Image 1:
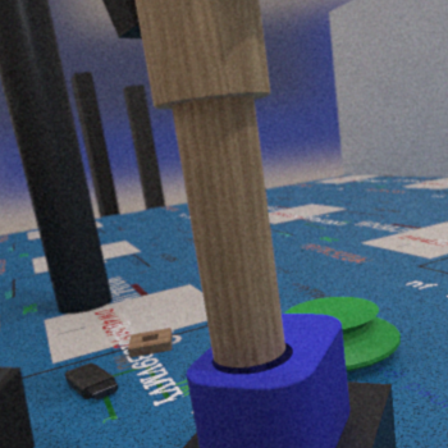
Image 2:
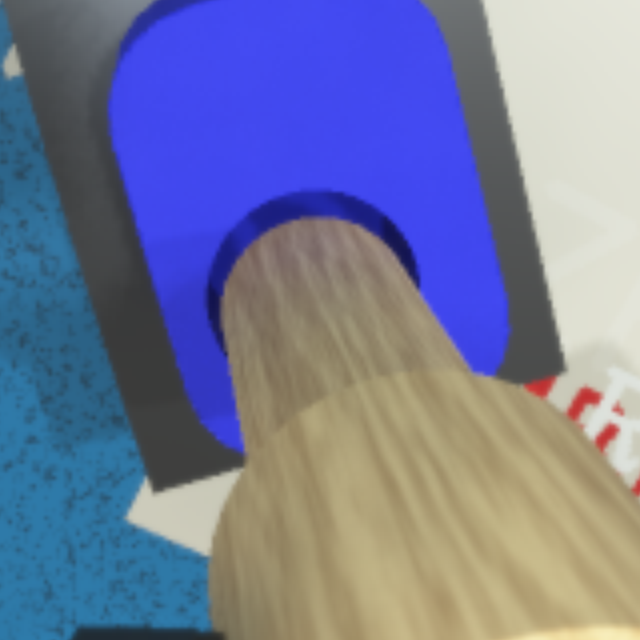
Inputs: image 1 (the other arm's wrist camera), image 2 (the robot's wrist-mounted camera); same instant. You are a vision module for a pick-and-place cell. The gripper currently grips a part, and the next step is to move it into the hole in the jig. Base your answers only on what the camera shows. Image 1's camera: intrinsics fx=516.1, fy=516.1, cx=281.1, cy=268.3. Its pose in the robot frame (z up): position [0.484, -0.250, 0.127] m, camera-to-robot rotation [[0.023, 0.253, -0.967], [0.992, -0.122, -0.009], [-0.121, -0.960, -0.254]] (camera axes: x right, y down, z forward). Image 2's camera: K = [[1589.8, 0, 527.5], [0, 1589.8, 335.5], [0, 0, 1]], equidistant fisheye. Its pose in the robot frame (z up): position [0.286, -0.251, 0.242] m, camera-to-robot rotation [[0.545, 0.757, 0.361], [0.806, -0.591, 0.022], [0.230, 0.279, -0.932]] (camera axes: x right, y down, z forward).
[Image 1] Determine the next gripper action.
It's lined up and straight, so slide it straight in.
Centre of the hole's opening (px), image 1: [252, 355]
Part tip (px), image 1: [249, 350]
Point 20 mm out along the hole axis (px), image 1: [243, 294]
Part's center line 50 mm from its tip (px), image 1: [225, 188]
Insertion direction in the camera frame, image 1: [0.12, 0.96, 0.25]
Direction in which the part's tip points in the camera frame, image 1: [0.12, 0.96, 0.25]
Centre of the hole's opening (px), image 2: [314, 296]
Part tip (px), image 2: [316, 311]
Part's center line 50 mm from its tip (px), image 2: [377, 461]
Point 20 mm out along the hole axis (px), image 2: [333, 344]
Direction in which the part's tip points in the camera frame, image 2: [-0.23, -0.28, 0.93]
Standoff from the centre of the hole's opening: 2.1 mm
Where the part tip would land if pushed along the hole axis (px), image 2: [315, 306]
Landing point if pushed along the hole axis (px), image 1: [250, 357]
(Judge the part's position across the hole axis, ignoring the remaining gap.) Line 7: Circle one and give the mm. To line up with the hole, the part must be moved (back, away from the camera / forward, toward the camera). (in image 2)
Forward, toward the camera, 1.2 mm
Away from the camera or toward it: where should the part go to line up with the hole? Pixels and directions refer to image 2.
Toward it
